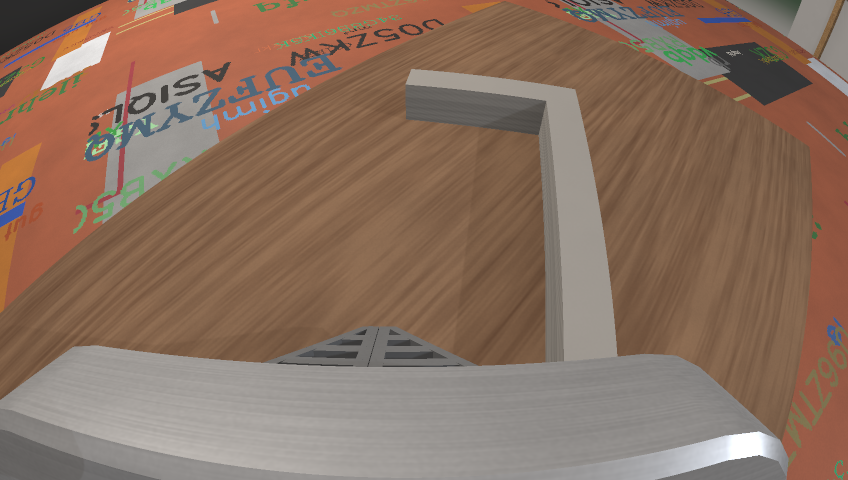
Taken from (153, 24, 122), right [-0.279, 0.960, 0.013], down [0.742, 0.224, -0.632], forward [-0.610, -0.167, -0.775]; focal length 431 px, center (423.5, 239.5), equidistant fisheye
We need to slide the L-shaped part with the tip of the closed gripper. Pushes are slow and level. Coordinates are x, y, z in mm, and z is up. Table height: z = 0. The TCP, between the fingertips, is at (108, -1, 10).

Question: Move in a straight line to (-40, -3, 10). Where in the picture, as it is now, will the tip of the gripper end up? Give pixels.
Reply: (477, 86)

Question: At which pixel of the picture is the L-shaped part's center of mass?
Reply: (539, 181)

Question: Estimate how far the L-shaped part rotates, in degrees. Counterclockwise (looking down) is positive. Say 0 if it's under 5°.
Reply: -9
